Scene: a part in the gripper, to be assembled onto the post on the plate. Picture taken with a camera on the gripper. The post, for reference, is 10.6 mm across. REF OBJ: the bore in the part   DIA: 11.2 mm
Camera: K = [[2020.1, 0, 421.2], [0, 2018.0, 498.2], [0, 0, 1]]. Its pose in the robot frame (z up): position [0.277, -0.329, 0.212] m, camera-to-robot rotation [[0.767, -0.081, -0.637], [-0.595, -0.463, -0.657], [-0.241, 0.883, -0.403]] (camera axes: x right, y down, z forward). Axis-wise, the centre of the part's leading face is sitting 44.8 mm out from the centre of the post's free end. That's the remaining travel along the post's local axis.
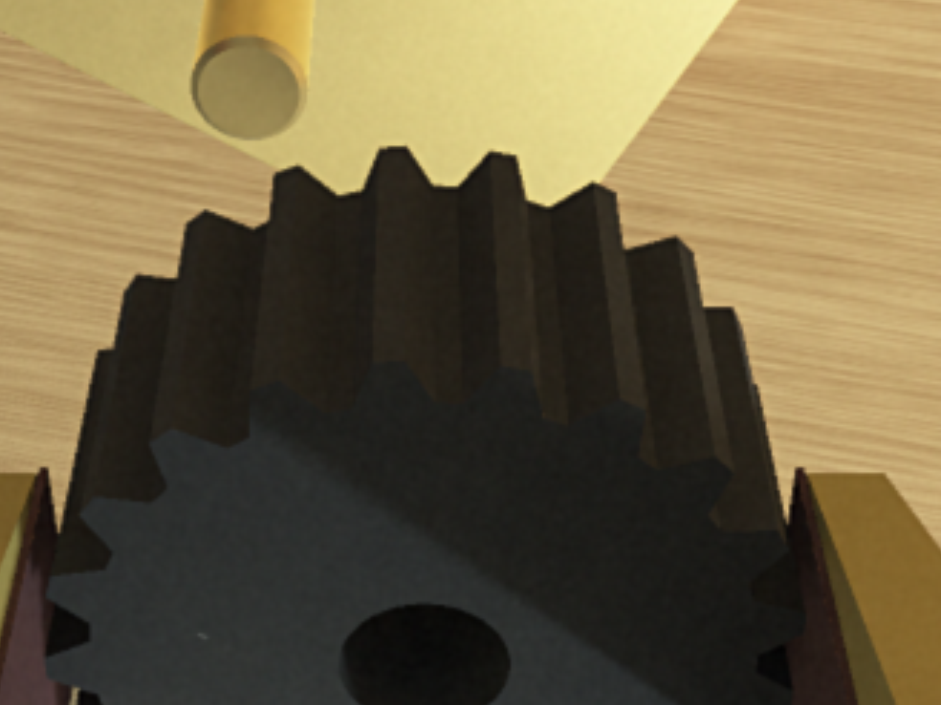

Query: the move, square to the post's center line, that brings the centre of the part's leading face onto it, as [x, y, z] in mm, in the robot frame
[-10.0, 12.2, 2.2]

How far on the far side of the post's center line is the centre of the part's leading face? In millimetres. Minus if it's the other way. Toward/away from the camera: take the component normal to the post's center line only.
+2.7

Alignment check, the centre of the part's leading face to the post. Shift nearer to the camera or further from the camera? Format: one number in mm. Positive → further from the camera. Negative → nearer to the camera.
-2.7

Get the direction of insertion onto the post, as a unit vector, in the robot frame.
[-0.44, -0.20, -0.88]

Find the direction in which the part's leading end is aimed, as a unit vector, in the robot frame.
[-0.43, -0.20, -0.88]

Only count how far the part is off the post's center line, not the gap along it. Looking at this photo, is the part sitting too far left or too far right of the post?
It's sitting too far right.

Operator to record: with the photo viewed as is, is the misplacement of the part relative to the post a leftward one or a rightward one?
Rightward

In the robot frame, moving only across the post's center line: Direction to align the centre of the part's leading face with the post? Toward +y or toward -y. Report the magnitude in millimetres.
12.2 mm +y
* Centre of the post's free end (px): [248, 92]
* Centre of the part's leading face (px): [423, 436]
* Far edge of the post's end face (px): [247, 137]
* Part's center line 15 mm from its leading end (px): [424, 573]
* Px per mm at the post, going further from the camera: 9.9
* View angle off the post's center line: 29°
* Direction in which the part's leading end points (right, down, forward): [0.00, -0.65, 0.76]
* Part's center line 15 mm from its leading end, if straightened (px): [425, 573]
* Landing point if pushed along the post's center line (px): [420, 129]
